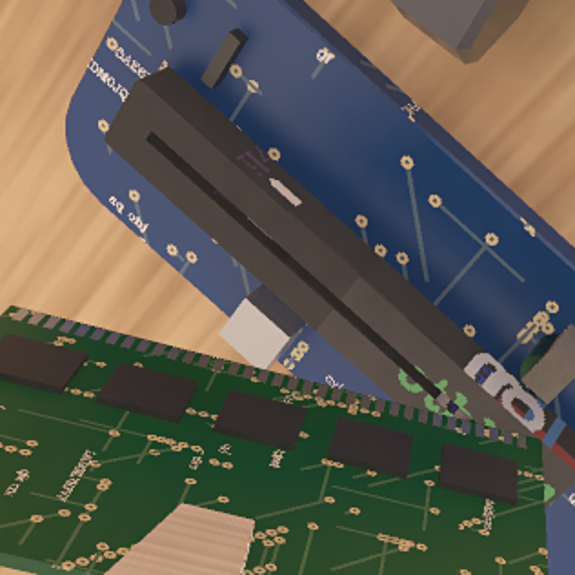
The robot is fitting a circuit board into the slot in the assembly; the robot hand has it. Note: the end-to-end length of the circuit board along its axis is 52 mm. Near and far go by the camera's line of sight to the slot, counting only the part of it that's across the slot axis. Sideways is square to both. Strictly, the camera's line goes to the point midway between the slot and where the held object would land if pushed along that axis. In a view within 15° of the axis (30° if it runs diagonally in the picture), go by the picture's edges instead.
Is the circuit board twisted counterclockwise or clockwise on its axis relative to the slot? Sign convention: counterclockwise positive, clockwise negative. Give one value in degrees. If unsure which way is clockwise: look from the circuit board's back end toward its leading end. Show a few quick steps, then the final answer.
Across its leading end, its midline runs from (22, 312) to (529, 441)
Matched to the slot, that would run from (56, 226) to (486, 515)
So it's rolled about 22° counterclockwise
Final answer: 22
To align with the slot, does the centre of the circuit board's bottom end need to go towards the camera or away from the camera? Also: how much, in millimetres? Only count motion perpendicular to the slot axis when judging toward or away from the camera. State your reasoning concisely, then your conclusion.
Leading end at (282, 378), slot at (339, 307)
Gap along the axis ≈ 15.5 mm
Pushed straight in, it lands at (337, 328)
Its miss has a component of 16.6 px away from the camera
Scale that way ≈ 5.32 px/mm
Offset = 16.6 / 5.32 = 3.1 mm
Final answer: Towards, 3.1 mm
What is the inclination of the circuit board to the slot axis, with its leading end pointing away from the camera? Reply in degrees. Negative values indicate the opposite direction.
19
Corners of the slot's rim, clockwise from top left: (157, 136), (525, 466), (517, 473), (151, 145)
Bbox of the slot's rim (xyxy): [151, 136, 525, 473]
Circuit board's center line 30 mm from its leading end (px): (238, 491)
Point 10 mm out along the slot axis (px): (305, 337)
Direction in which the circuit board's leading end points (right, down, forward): [-0.02, -0.39, 0.92]
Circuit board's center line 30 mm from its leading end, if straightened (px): (149, 501)
